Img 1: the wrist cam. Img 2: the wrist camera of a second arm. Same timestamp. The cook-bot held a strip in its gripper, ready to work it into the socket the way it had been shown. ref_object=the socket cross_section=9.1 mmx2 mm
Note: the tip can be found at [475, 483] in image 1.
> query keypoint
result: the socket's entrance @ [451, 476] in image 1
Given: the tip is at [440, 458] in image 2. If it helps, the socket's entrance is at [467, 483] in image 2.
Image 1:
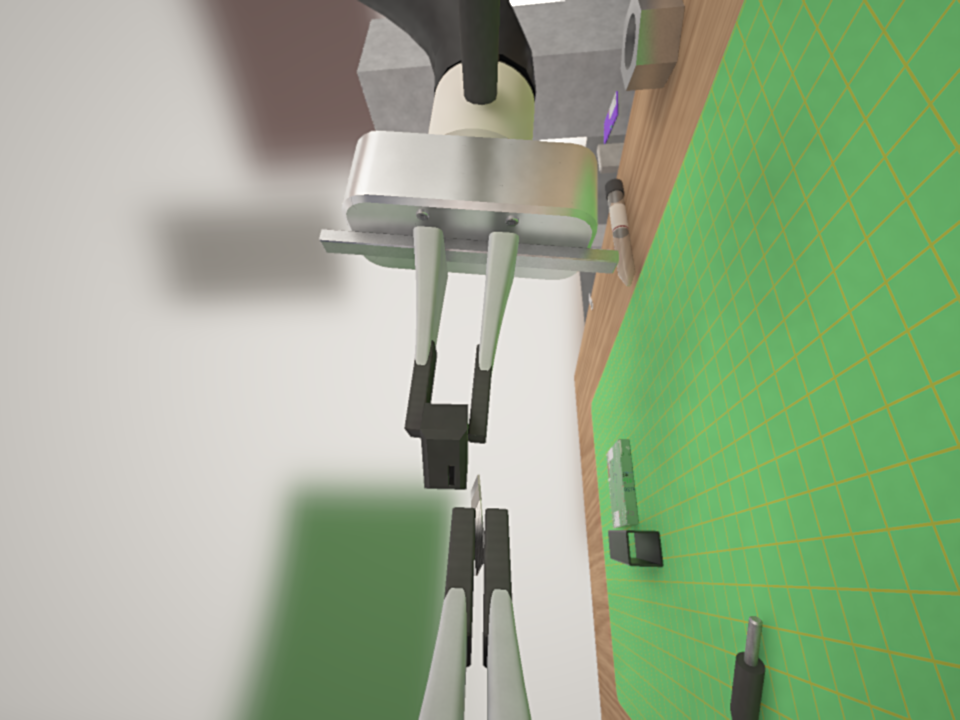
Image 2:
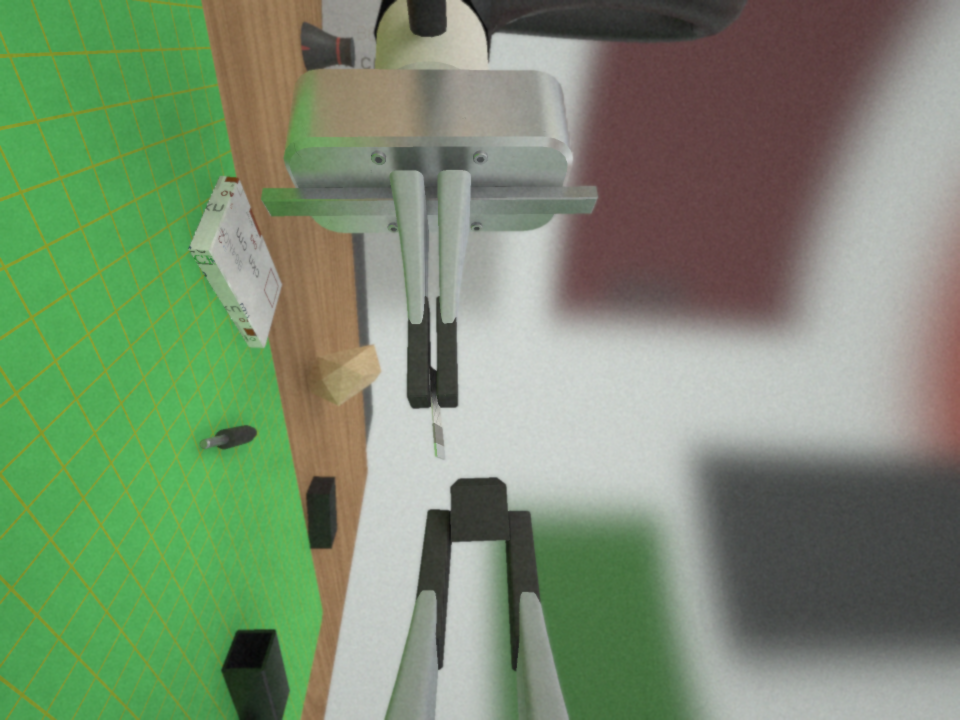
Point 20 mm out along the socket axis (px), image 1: [446, 525]
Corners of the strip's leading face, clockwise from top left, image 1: [477, 474], [479, 474], [472, 492], [470, 491]
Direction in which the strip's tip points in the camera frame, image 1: [-0.05, -0.52, 0.85]
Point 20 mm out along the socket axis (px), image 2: [465, 419]
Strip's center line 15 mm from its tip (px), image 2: [436, 409]
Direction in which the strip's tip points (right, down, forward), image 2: [0.12, 0.93, -0.35]
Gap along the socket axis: 7.3 mm
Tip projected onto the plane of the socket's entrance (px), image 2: [440, 483]
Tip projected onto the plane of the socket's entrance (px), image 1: [475, 466]

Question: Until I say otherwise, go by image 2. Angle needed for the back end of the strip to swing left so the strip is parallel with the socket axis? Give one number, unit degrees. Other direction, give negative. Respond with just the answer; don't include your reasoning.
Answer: -5

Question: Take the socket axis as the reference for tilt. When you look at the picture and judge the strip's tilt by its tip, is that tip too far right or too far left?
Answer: The tip is too far right.

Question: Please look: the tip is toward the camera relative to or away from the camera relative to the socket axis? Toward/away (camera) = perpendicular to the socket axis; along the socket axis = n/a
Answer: Toward

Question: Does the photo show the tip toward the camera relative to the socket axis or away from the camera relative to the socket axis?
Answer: Toward

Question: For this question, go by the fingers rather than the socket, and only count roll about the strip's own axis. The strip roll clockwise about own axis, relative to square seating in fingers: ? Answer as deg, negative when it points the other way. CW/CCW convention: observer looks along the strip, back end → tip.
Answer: 16

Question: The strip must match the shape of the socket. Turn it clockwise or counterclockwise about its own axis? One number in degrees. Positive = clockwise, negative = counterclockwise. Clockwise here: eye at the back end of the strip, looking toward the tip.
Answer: -16

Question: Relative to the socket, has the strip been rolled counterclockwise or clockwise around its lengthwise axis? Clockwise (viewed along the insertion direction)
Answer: Clockwise
